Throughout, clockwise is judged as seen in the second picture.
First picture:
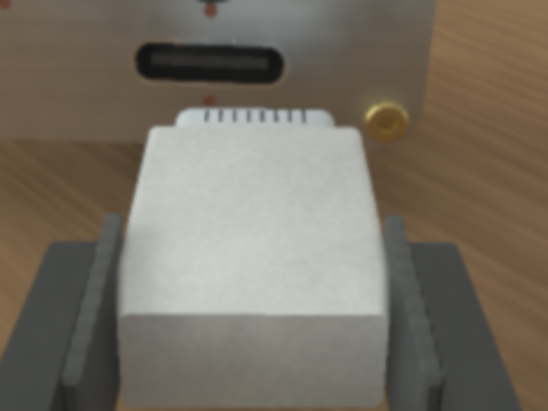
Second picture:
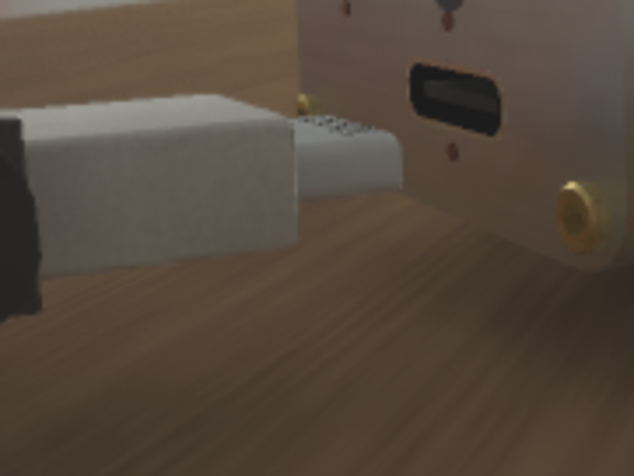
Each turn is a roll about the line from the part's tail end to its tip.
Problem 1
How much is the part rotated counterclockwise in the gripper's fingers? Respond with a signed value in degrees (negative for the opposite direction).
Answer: 0
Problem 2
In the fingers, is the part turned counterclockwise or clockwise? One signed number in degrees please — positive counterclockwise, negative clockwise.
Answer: 0
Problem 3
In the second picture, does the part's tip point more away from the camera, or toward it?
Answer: away
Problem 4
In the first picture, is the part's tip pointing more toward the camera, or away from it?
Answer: away
